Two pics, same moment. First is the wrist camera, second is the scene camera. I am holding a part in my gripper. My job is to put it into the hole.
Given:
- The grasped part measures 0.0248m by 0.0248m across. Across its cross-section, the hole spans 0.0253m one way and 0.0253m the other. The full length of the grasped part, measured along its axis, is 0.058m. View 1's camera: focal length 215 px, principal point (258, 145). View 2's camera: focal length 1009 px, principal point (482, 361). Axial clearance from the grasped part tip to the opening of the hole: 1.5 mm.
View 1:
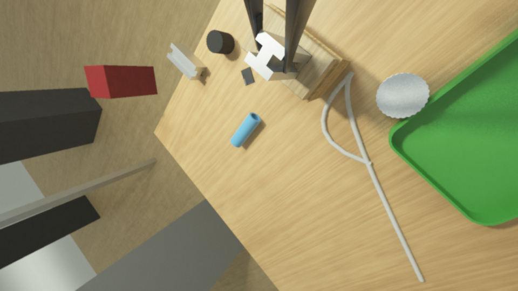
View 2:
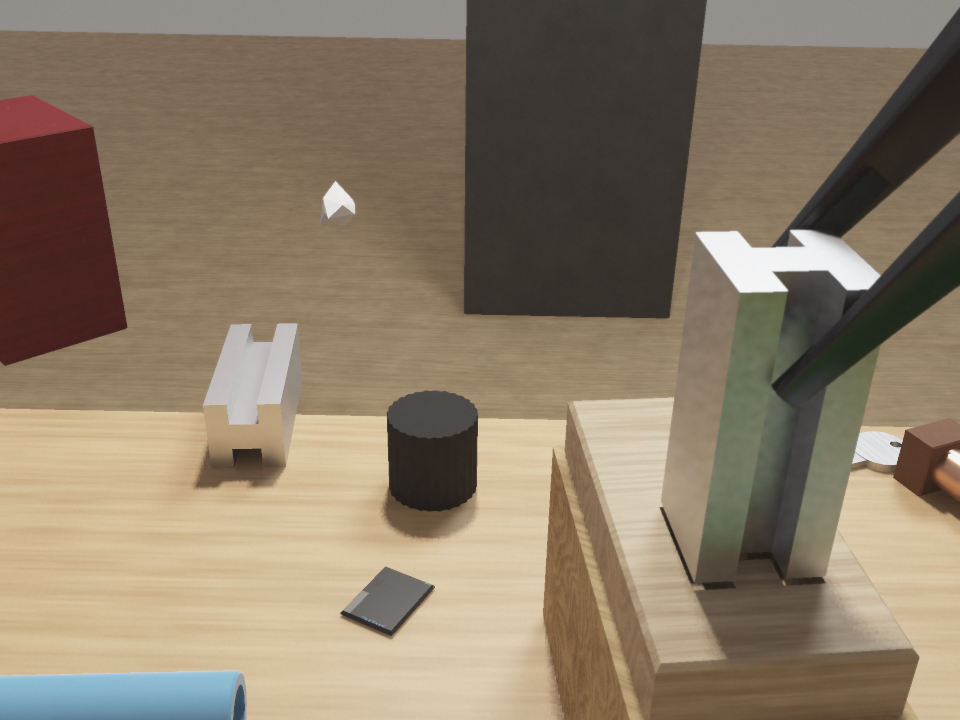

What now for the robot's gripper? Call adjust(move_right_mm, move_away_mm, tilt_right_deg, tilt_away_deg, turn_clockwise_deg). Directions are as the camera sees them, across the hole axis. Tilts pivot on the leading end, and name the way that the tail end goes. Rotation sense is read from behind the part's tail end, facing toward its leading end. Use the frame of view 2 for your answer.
adjust(0.1, 0.0, 0, 0, 0)
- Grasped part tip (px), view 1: (293, 59)
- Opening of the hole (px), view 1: (293, 59)
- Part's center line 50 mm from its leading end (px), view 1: (269, 56)
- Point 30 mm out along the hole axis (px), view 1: (281, 58)
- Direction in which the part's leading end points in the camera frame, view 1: [0.48, -0.28, 0.83]
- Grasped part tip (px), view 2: (739, 536)
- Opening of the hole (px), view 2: (738, 543)
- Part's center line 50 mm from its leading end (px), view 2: (780, 304)
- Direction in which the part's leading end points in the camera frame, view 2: [-0.02, 0.88, 0.48]
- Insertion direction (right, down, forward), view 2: [-0.02, 0.88, 0.48]
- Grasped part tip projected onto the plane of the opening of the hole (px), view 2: (738, 543)
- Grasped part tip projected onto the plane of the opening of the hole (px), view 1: (293, 59)
